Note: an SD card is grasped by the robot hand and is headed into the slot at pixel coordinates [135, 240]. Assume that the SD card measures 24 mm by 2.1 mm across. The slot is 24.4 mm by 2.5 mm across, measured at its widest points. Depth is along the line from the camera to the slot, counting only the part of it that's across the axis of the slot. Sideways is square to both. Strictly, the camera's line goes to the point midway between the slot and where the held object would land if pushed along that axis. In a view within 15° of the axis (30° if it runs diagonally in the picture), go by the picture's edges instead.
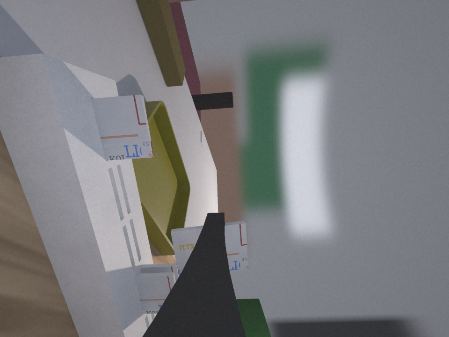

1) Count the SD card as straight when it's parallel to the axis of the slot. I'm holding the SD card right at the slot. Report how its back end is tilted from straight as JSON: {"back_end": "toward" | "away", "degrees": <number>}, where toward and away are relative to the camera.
{"back_end": "away", "degrees": 4}
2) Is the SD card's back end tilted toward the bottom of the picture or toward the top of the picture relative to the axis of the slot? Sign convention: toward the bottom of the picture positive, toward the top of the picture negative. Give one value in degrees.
-4
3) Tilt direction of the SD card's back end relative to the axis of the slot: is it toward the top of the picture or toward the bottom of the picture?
Up
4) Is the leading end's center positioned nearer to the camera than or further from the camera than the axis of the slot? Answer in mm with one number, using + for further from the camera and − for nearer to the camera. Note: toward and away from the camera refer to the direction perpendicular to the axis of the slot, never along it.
-9.7
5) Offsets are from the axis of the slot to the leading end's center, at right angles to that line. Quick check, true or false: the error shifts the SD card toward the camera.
True
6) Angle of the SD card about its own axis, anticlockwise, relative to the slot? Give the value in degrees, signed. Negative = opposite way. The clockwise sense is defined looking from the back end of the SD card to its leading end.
0
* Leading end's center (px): (175, 254)
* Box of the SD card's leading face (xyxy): [170, 229, 179, 278]
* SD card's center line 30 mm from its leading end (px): (242, 246)
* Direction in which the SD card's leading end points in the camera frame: [-0.99, 0.10, -0.06]
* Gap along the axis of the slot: 24.3 mm
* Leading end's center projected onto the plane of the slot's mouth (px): (121, 256)
